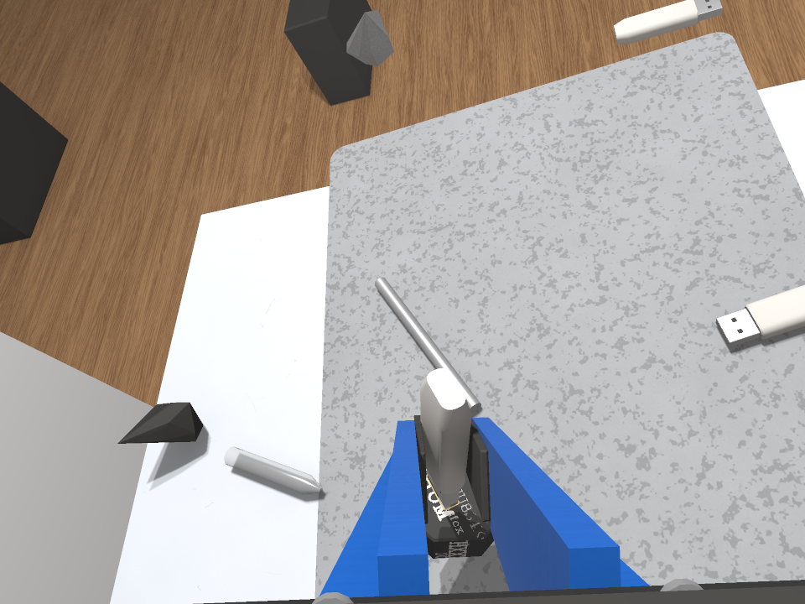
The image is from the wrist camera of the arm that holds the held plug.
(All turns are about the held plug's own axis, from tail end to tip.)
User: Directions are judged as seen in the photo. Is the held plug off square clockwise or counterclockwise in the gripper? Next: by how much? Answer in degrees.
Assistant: 23° counterclockwise
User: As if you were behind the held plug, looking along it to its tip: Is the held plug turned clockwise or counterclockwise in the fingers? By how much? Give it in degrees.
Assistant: 23° counterclockwise
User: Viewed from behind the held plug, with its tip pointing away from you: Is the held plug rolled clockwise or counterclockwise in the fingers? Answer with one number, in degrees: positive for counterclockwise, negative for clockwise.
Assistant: 23
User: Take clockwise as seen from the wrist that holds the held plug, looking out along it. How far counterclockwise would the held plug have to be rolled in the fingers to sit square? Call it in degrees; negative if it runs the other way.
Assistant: -23
